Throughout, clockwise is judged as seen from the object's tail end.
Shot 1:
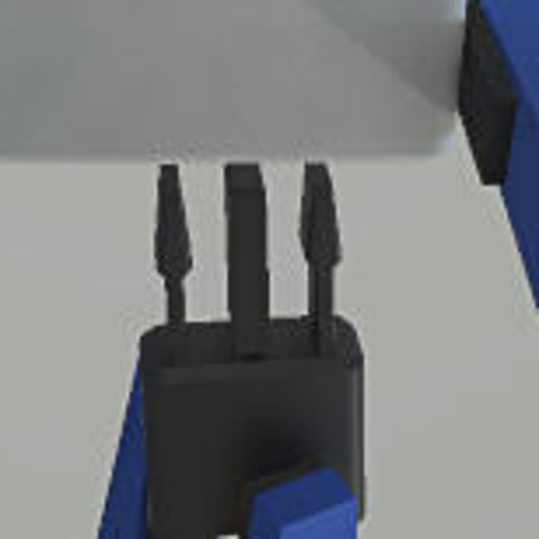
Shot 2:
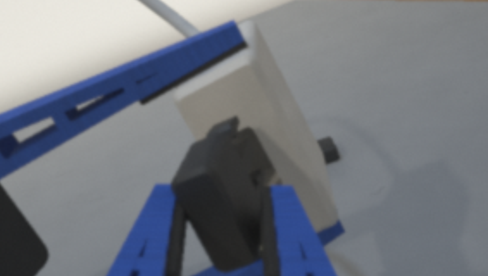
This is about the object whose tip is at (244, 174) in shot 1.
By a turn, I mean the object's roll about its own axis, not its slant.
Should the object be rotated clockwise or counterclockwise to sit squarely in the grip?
clockwise
